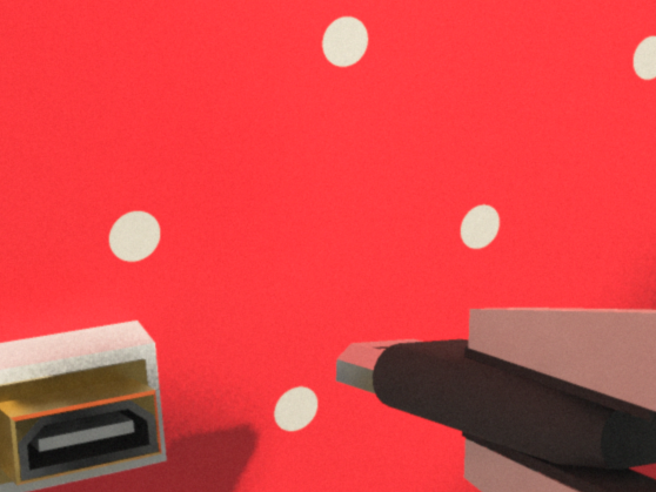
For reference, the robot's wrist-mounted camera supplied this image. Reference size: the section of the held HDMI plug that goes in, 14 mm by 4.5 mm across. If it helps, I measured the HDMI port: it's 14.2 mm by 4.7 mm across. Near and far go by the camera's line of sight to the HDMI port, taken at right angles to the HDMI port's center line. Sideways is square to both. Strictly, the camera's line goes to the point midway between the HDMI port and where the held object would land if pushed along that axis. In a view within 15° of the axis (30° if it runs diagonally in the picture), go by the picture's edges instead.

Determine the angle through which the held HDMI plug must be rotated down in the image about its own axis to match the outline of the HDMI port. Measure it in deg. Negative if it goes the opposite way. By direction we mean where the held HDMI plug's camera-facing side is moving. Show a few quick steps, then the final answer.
Across its tip, its midline runs from (380, 376) to (381, 340)
Matched to the HDMI port, that would run from (382, 376) to (379, 341)
So it's rolled about 7° up in the image
Answer: +7

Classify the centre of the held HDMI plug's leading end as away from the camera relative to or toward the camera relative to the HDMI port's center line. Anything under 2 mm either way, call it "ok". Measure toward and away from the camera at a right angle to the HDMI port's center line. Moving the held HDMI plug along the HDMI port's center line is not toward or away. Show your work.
Tip at (381, 358), HDMI port at (88, 437)
Gap along the axis ≈ 3.7 mm
Pushed straight in, it lands at (367, 354)
Its miss has a component of 224.8 px away from the camera
Scale that way ≈ 7.51 px/mm
Offset = 224.8 / 7.51 = 29.9 mm
Answer: away

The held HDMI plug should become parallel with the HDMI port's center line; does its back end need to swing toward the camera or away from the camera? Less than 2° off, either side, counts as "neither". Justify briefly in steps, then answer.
Tip at (381, 358)
30 mm back along its center line: (551, 407)
If it were straight, that would be at (518, 396)
The difference has a component of 36.8 px away from the camera
At about 7.98 px/mm, that's 36.8 / 7.98 = 4.6 mm
Its back end leans asin(4.6 / 30) = 9° that way, so its tip points toward the camera
Answer: toward

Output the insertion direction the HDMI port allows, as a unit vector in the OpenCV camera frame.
[-0.43, 0.05, 0.90]

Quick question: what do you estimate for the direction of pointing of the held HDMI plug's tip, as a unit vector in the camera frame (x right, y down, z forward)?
[-0.55, 0.00, 0.83]

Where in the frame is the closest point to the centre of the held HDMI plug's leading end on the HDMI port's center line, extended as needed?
(97, 443)
